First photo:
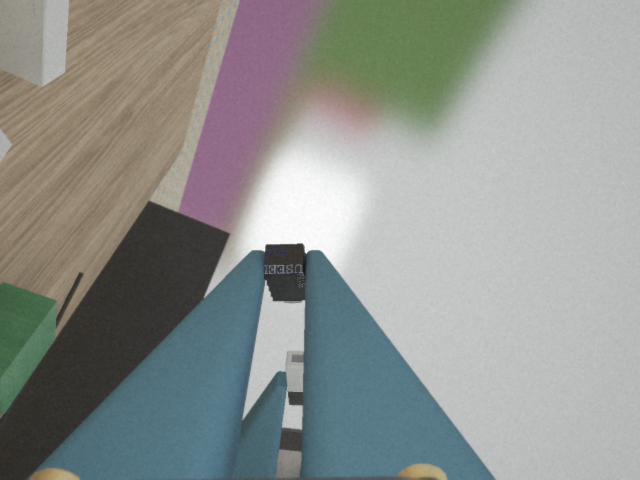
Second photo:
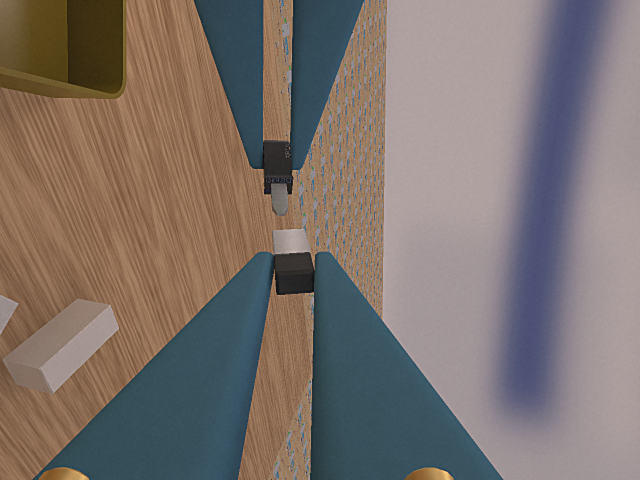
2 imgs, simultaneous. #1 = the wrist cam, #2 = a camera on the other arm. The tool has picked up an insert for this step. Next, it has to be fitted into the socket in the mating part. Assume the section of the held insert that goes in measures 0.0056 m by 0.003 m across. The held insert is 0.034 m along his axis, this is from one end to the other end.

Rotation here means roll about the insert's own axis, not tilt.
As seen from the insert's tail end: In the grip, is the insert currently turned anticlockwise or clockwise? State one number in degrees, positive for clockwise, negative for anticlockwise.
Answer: -1
